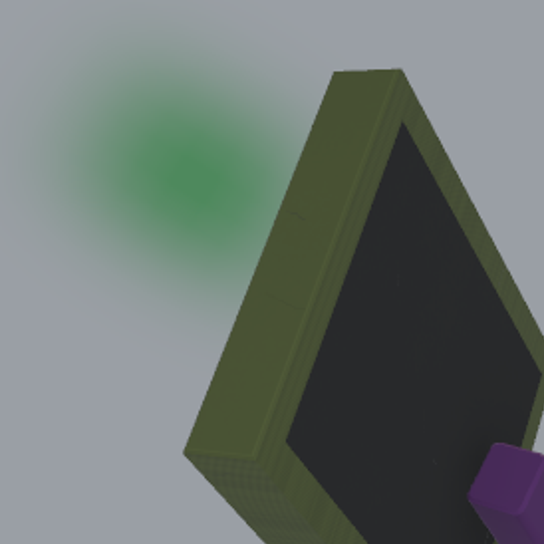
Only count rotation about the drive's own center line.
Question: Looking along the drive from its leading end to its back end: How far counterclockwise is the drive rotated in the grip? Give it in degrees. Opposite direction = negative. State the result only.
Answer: 10
